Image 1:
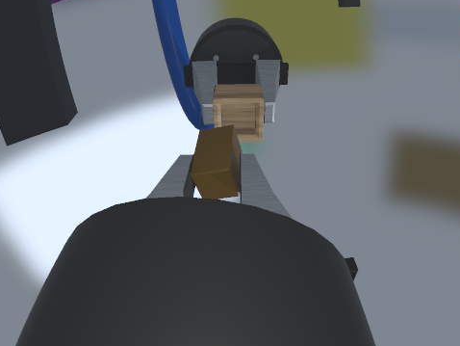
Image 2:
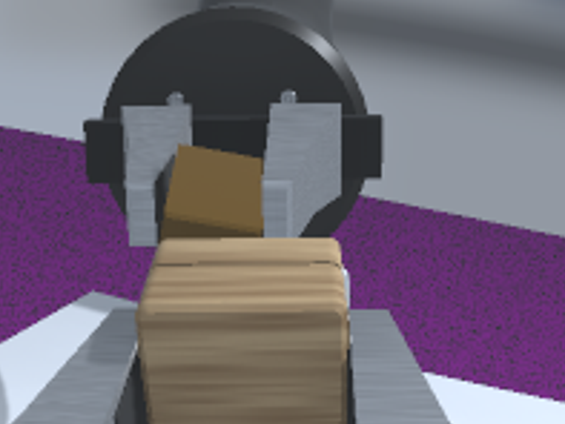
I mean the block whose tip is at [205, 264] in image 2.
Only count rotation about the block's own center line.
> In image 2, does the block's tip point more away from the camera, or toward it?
toward
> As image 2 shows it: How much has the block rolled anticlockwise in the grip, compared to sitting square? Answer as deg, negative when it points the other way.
-13.1
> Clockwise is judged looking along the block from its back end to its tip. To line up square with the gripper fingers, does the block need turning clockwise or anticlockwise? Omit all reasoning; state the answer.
clockwise
